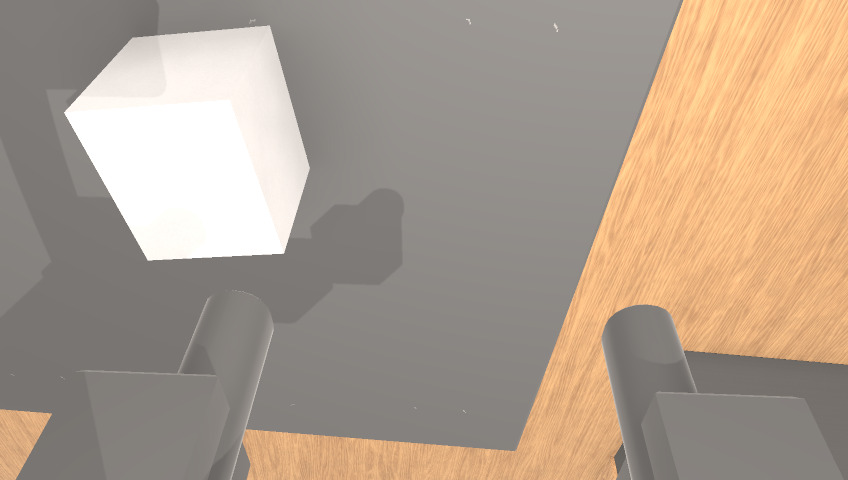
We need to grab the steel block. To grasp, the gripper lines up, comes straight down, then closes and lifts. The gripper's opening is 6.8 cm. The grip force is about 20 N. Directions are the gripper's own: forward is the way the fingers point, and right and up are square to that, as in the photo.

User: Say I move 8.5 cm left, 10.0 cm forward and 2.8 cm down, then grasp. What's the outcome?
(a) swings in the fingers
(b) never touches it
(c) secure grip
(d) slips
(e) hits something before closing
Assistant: c
